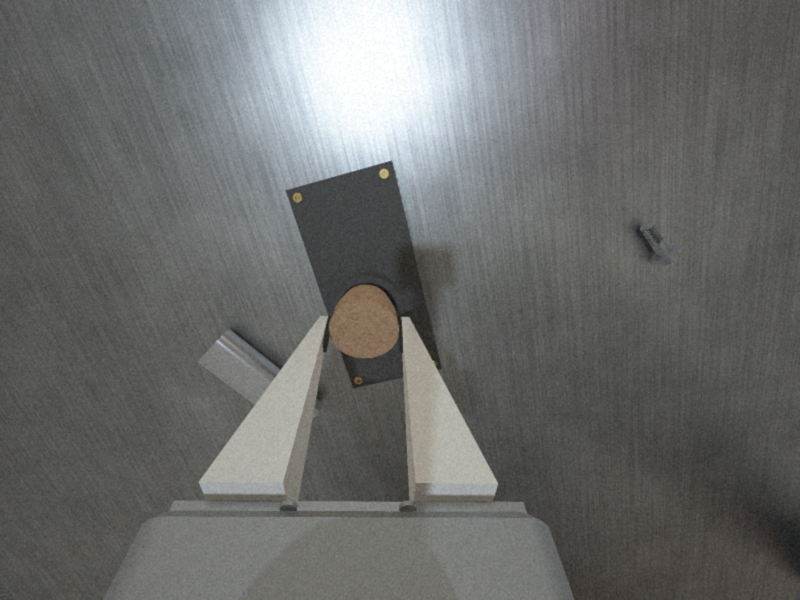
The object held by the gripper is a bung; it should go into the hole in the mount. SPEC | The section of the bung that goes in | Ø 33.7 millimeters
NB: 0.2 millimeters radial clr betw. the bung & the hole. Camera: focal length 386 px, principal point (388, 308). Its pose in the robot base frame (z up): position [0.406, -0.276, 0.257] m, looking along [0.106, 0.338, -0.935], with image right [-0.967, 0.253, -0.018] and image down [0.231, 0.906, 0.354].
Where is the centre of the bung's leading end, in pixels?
(365, 305)
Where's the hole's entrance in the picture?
(367, 310)
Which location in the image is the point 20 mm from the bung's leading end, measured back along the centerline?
(364, 326)
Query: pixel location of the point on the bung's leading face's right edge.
(389, 309)
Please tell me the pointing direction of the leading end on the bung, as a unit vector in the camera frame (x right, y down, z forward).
[-0.01, -0.54, 0.84]
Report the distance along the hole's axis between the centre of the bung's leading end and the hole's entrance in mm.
7.7 mm
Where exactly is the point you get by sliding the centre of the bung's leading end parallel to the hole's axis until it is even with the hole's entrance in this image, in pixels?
(366, 300)
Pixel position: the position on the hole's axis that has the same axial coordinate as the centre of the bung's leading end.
(366, 315)
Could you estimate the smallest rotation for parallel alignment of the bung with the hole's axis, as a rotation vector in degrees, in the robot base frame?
[12, -2, 0]
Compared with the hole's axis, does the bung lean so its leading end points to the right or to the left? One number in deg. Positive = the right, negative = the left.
-4.0
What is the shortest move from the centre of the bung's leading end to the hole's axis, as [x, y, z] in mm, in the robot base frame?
[1.3, 5.8, 0.0]
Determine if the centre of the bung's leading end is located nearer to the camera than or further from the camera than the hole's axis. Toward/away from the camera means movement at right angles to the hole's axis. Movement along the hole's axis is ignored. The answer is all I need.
Nearer
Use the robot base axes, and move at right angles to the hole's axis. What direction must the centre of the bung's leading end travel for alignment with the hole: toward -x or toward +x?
+x
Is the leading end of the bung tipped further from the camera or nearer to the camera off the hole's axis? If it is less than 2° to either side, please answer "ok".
Nearer
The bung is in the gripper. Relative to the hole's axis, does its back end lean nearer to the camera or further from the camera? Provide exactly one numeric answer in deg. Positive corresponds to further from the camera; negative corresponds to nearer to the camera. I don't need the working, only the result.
11.5
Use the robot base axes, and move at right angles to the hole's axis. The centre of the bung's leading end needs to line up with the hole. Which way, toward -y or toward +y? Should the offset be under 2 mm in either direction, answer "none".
+y
